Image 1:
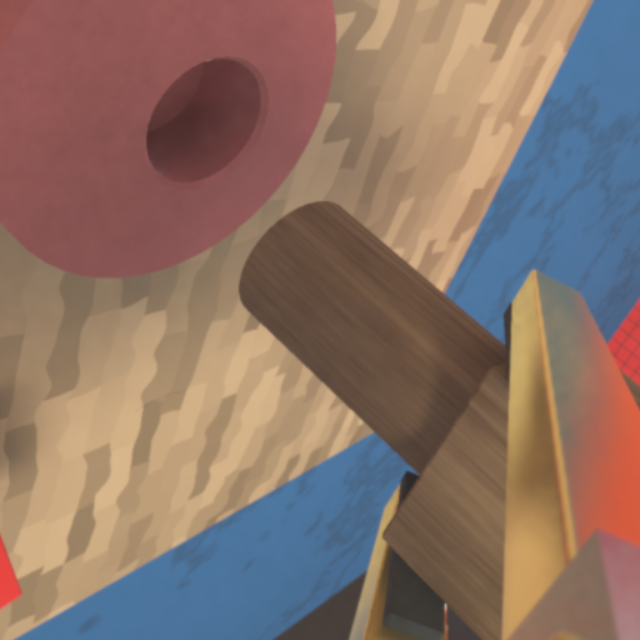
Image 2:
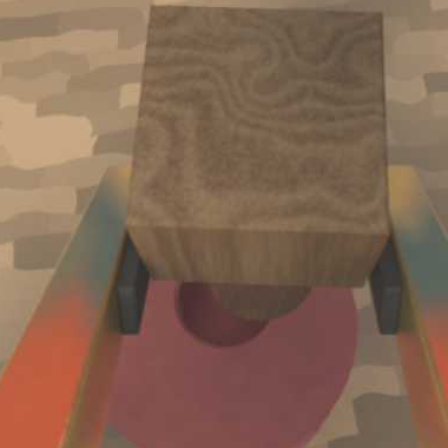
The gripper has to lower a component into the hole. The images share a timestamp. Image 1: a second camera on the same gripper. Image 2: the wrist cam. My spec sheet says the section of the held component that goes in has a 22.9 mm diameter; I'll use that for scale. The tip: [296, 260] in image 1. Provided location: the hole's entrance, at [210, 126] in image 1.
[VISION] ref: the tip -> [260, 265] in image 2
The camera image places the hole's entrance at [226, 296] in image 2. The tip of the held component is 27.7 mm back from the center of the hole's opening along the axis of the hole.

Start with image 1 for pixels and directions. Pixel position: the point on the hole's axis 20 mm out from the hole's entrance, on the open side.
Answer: [289, 193]
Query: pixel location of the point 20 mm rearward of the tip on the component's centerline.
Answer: [379, 335]
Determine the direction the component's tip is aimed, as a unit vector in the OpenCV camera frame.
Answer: [-0.72, -0.63, 0.31]
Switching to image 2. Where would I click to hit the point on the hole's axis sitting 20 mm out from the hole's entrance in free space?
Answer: [224, 269]
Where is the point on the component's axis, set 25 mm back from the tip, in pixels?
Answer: [261, 226]
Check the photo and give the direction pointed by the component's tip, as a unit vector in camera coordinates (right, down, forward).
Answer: [0.00, 0.41, 0.91]
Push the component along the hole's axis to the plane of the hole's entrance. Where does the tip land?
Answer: [259, 303]
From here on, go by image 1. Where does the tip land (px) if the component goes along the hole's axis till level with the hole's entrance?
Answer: [187, 166]
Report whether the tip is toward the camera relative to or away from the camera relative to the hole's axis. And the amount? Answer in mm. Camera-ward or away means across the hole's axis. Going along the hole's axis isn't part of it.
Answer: 2.2 mm away
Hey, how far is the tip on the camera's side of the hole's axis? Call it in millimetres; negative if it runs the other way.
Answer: -2.2
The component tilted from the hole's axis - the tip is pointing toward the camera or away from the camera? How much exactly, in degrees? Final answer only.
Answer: 3° away
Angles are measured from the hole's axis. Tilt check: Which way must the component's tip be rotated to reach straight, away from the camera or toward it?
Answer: The tip must be rotated 3° toward the camera.
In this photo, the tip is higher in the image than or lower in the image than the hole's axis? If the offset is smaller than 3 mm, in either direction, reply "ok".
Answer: lower
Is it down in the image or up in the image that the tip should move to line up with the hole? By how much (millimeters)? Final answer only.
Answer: 7.7 mm up
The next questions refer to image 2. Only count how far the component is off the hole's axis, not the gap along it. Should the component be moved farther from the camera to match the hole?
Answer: Yes
